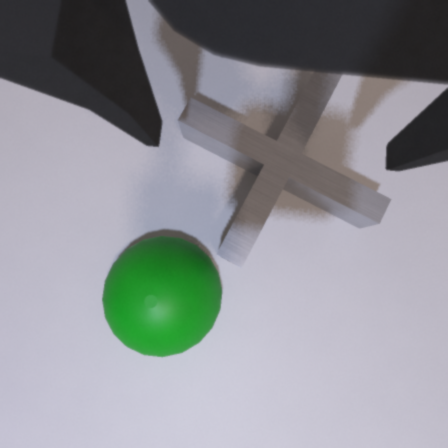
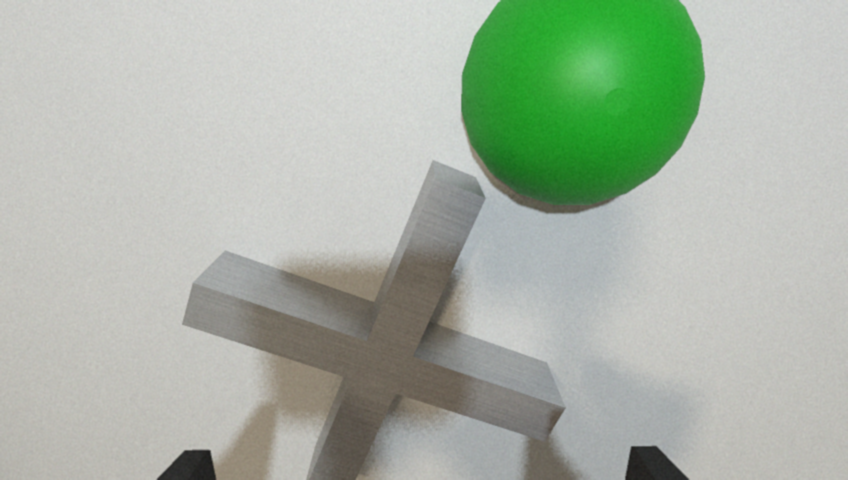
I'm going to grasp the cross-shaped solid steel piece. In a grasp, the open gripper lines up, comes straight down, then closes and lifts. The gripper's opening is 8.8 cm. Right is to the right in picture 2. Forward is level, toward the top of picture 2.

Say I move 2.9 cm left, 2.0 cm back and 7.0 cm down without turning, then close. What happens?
A finger hits the cross-shaped solid steel piece on the way in.

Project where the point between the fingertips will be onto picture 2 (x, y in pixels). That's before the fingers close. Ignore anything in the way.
(340, 354)

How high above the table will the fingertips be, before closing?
1.0 cm
